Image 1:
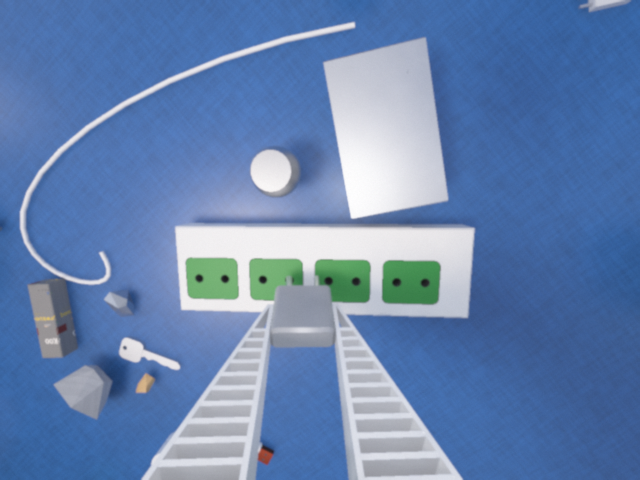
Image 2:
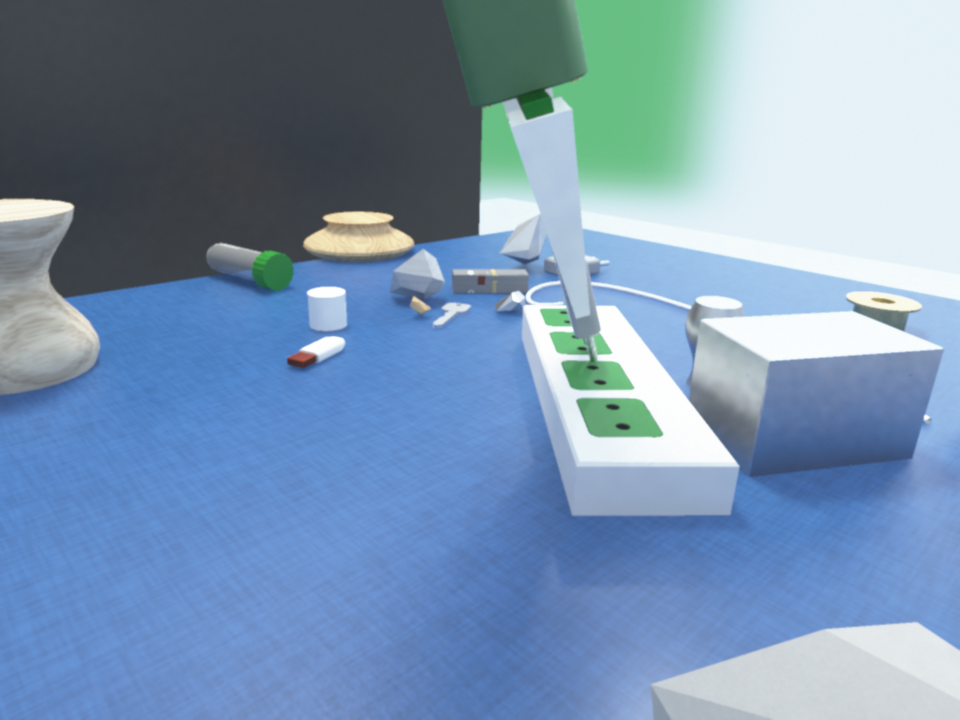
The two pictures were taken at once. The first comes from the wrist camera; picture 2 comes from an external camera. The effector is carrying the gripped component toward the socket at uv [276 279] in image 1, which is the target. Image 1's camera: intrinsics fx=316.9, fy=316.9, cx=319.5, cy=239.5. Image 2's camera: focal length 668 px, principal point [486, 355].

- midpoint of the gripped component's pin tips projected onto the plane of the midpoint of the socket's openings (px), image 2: [590, 355]
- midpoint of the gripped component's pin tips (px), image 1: [303, 277]
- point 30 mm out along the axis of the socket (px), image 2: [583, 290]
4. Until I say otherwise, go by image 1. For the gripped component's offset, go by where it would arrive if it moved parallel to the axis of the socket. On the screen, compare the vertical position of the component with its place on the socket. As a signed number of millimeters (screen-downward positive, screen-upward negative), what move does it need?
+2.5 mm
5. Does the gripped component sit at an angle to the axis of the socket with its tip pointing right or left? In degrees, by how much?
left, 7°
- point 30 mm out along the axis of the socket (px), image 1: [265, 293]
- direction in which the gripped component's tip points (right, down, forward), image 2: [0.27, 0.84, 0.47]
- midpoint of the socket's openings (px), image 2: [579, 342]
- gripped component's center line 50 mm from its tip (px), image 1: [302, 328]
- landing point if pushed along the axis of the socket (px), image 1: [303, 277]
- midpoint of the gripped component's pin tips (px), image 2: [591, 351]
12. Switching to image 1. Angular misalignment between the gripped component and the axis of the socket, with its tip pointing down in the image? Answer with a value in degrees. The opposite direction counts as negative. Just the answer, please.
-18
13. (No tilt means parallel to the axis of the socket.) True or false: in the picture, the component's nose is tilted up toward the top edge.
True
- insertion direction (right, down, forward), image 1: [0.08, -0.16, 0.98]
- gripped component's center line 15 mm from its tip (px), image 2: [585, 327]
